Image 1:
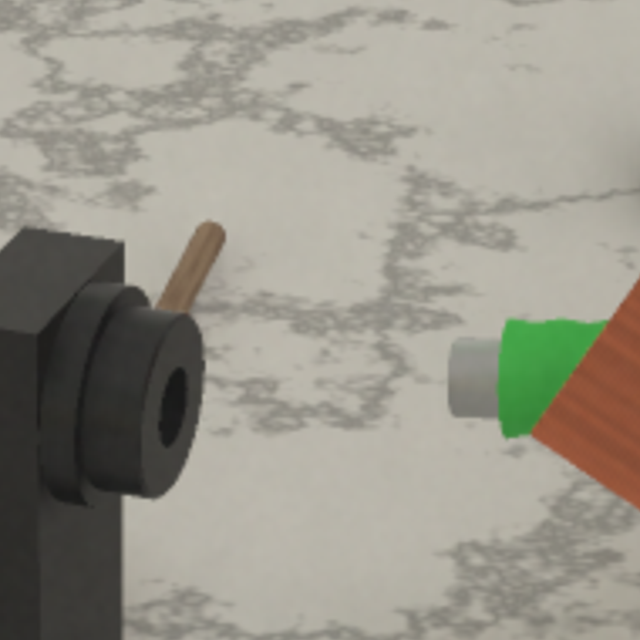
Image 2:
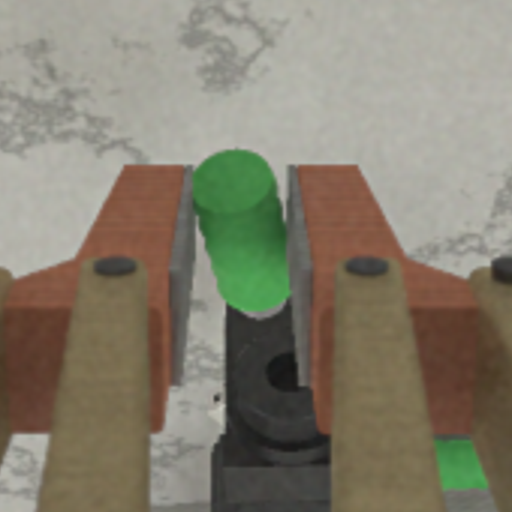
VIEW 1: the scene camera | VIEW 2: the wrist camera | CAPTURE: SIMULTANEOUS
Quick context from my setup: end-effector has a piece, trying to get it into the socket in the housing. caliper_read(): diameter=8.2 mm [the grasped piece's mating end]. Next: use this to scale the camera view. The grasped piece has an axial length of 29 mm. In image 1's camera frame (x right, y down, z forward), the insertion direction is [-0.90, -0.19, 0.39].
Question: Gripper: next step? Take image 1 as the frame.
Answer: Tilt the piece's rear end 8 degrees down in the image and 3 degrees towards the camera, pivoting on its leading end. Move the piece 7.7 mm down in the image. Then slide it straight in.
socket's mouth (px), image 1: (173, 407)
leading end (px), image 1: (454, 377)
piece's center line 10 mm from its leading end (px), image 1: (553, 379)
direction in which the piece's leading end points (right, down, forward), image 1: [-0.93, -0.04, 0.36]
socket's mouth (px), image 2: (290, 372)
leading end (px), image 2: (261, 296)
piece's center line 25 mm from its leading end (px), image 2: (235, 198)
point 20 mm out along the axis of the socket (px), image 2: (287, 299)
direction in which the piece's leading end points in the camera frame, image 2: [0.16, 0.66, 0.73]
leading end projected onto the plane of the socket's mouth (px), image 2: (268, 404)
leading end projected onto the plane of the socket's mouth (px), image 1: (187, 335)
